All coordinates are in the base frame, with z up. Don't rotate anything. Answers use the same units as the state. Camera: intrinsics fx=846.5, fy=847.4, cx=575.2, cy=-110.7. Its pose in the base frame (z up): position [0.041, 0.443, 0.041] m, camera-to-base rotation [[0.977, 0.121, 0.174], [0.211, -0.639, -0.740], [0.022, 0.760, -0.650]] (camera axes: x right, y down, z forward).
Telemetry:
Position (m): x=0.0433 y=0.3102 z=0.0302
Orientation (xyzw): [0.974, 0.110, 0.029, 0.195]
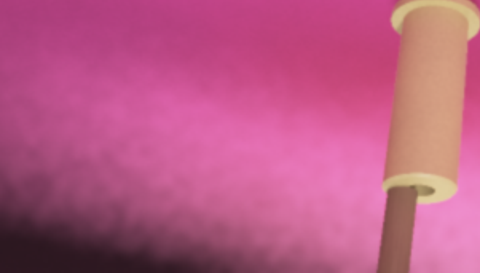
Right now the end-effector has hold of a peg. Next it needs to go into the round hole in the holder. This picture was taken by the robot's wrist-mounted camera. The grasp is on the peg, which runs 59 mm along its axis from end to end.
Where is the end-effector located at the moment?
x=0.0433 y=0.3102 z=0.0302
